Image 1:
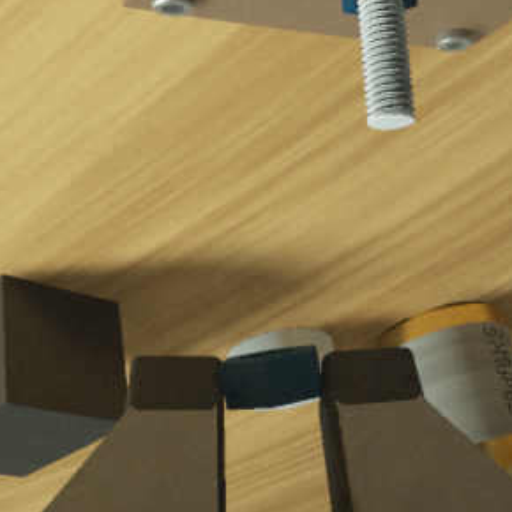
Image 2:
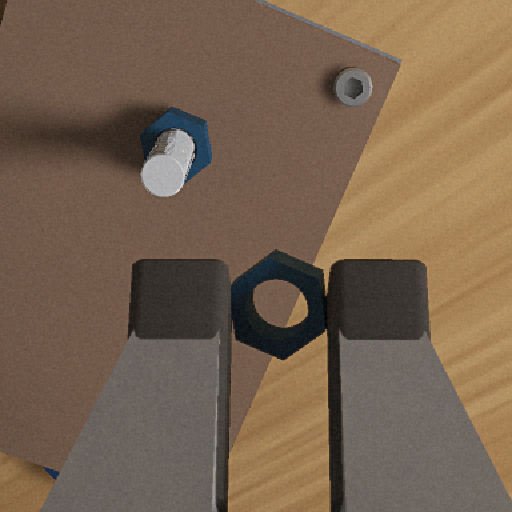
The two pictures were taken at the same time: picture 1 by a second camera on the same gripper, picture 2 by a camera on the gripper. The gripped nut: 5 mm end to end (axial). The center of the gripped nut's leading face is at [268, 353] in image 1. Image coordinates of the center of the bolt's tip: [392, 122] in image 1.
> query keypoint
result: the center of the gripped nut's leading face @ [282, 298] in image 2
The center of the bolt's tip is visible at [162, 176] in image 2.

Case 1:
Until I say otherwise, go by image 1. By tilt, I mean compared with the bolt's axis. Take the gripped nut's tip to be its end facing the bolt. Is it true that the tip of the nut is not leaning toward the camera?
No

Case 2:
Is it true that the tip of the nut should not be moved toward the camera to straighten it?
Yes

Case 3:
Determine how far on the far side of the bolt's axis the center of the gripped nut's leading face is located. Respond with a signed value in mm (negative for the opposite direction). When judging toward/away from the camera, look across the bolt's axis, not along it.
-9

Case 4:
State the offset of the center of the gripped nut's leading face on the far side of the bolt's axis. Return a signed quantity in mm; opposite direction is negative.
-9

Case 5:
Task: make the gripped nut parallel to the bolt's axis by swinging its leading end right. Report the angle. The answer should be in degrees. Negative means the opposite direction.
+6

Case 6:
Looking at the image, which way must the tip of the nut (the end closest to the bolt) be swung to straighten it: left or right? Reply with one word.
right

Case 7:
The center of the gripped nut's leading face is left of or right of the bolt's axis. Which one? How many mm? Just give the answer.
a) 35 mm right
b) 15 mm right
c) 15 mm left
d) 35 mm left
c

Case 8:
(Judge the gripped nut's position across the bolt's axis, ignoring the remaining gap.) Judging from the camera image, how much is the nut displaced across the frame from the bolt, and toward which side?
15 mm toward the left
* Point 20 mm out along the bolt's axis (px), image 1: [405, 288]
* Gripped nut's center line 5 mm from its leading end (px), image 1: [276, 399]
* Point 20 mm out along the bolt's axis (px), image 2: [141, 219]
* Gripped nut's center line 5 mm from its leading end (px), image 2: [276, 309]
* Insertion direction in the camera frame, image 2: [-0.01, -0.40, 0.92]
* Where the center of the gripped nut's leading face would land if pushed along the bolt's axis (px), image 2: [282, 225]
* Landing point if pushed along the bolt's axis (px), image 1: [260, 110]
